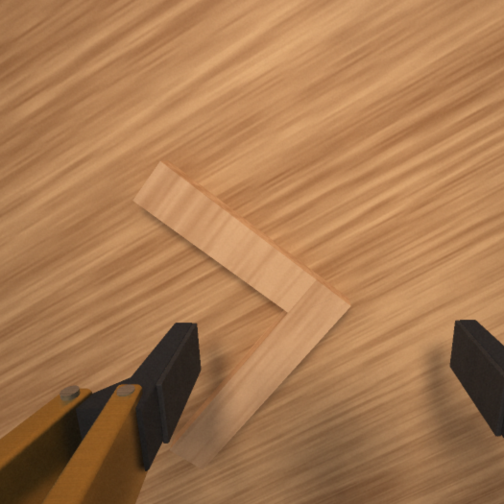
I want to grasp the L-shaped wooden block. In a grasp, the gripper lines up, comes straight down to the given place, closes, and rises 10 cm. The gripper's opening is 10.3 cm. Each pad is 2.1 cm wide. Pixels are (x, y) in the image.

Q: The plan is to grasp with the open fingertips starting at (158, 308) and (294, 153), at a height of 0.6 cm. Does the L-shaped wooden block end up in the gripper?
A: Yes.
